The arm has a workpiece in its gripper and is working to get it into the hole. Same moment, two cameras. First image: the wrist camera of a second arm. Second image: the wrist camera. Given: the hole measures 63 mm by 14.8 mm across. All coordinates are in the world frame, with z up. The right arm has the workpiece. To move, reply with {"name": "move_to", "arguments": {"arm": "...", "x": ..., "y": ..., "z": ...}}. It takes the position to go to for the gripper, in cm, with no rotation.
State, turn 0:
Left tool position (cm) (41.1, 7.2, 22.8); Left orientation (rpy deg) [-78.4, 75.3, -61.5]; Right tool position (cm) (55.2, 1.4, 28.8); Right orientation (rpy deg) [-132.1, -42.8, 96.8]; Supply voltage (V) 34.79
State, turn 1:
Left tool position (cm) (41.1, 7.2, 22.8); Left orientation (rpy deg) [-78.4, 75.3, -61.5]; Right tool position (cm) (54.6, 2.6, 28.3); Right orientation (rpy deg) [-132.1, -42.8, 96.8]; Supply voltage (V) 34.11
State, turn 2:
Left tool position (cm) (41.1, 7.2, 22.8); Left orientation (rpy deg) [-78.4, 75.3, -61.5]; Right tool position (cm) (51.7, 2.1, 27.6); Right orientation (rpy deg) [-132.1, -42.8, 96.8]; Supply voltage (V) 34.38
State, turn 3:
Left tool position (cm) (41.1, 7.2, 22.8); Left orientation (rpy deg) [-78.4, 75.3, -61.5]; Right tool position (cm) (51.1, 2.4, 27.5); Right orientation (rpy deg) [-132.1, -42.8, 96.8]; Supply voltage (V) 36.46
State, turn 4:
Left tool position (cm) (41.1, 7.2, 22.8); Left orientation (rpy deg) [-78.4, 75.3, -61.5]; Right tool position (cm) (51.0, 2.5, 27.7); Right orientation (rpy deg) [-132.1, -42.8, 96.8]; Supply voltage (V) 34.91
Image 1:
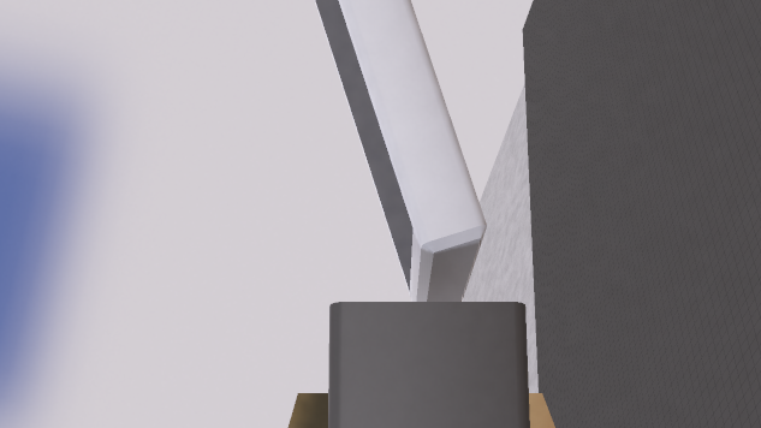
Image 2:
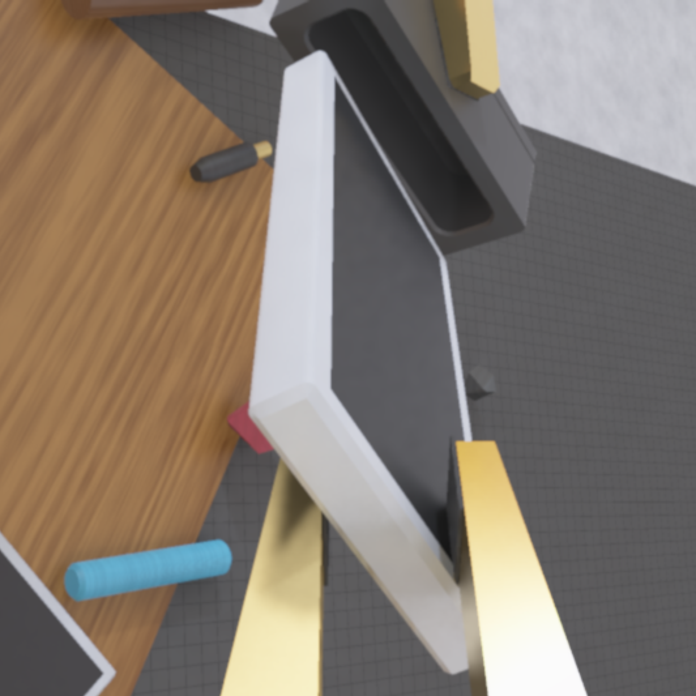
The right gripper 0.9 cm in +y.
{"name": "move_to", "arguments": {"arm": "right", "x": 51.0, "y": 3.4, "z": 27.7}}

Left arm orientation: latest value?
[-78.4, 75.3, -61.5]
